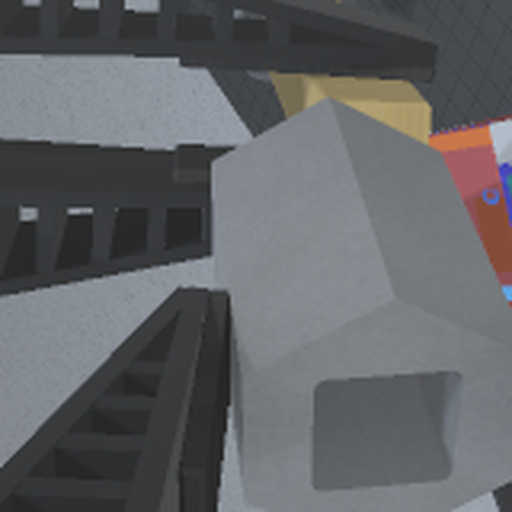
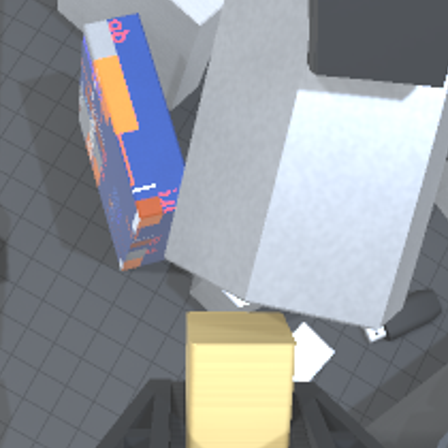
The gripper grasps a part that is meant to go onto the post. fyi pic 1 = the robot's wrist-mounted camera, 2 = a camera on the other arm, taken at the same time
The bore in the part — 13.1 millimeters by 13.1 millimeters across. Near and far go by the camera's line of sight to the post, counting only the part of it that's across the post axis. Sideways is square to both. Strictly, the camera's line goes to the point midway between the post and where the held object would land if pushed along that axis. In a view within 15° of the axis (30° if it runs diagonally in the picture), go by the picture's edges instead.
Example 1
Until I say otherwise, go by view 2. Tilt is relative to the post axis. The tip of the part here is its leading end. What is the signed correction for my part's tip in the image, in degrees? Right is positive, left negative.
12°

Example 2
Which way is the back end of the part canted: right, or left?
It's canted right.

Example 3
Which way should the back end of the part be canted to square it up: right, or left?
It should be canted left.

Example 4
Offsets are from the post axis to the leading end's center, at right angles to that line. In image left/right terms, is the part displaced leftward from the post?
No

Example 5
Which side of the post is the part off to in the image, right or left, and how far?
Right, 5.5 mm

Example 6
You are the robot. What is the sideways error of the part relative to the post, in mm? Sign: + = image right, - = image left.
+5.5 mm

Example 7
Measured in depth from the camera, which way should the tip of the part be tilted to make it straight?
Away from the camera

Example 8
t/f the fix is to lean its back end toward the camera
true

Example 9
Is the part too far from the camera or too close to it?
Too close to the camera, by 6.0 mm.
